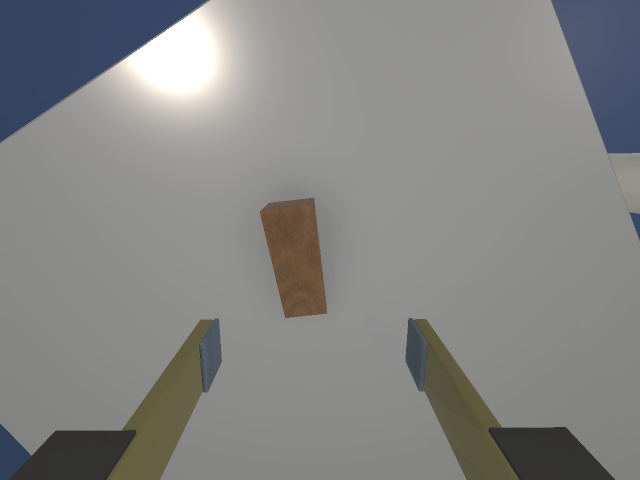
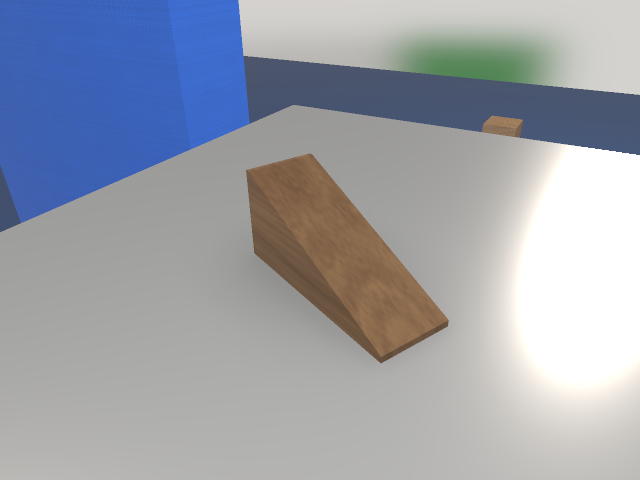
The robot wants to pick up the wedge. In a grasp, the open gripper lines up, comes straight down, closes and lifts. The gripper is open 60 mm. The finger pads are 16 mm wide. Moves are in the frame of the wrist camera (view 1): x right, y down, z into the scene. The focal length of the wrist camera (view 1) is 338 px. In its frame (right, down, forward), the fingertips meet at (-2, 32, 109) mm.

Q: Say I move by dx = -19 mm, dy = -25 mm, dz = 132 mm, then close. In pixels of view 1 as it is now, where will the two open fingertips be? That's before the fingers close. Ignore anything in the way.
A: (249, 249) and (333, 249)

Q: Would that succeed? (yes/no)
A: yes
